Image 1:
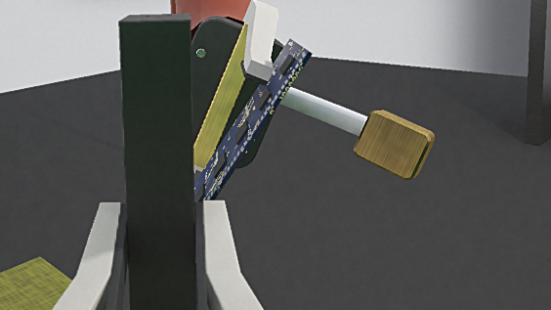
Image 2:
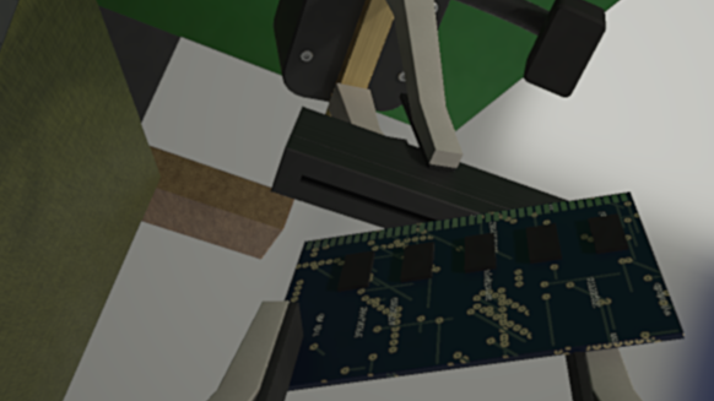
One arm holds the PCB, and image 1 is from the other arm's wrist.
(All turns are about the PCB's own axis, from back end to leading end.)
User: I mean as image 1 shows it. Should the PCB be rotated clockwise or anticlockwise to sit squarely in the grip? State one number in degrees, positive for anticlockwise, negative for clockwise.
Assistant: 10
